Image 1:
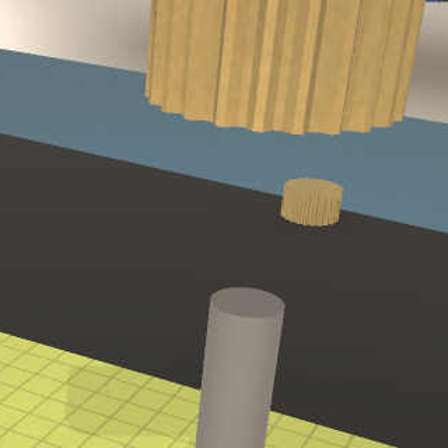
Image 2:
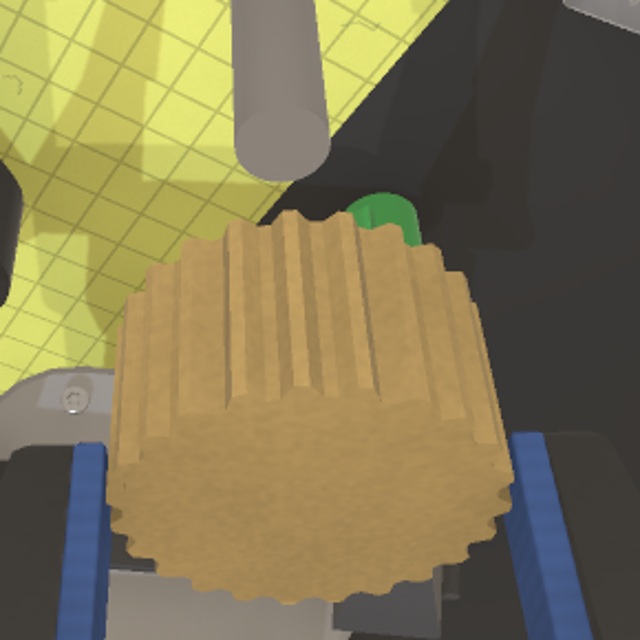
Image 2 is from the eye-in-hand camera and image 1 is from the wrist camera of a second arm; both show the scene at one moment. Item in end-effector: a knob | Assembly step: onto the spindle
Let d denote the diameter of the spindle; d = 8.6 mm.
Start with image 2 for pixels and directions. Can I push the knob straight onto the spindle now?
Yes. It's lined up and straight, so slide it straight on.
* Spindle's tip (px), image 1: (247, 302)
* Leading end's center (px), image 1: (272, 101)
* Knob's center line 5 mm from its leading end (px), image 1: (278, 53)
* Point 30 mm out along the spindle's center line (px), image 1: (280, 35)
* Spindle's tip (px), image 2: (282, 145)
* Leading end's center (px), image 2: (296, 343)
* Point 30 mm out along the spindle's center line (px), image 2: (301, 415)
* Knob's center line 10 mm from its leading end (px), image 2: (303, 453)
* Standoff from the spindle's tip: 23.3 mm
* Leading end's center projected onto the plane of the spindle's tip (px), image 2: (282, 145)
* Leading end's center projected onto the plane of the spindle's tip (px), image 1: (247, 302)
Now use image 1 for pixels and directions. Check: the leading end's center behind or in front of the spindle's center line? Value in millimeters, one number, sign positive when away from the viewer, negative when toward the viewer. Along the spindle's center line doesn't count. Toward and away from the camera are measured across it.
0.0
